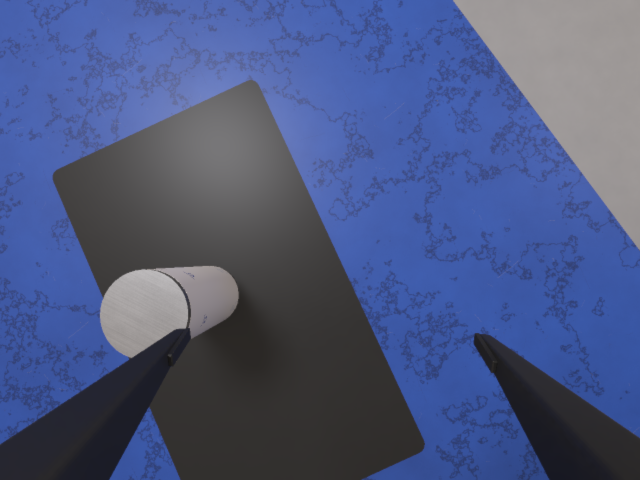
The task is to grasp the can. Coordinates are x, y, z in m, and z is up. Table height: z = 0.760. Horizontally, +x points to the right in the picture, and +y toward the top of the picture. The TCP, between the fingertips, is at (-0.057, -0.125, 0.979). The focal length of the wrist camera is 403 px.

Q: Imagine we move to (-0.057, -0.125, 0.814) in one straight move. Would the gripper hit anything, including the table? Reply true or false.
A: false
